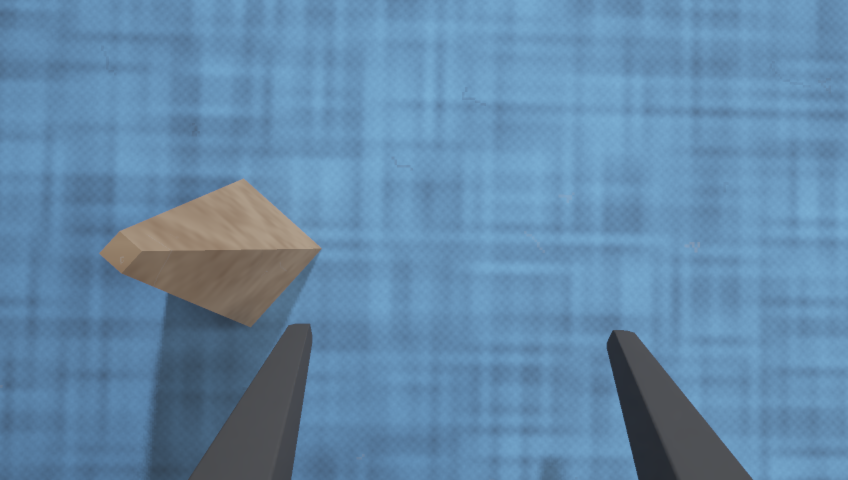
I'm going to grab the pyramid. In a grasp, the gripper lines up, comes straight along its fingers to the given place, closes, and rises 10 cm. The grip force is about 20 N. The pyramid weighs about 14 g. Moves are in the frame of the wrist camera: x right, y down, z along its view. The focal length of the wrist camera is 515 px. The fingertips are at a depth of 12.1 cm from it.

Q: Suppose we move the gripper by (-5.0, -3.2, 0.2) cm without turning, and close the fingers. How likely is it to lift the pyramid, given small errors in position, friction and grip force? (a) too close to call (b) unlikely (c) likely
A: c

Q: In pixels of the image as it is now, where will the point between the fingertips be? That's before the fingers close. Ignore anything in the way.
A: (248, 199)

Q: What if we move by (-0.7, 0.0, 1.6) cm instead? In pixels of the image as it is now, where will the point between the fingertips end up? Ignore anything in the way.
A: (432, 323)

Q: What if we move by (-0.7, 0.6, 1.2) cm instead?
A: (430, 346)

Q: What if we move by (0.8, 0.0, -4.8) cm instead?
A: (541, 396)

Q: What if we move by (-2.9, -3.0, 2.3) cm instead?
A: (352, 211)
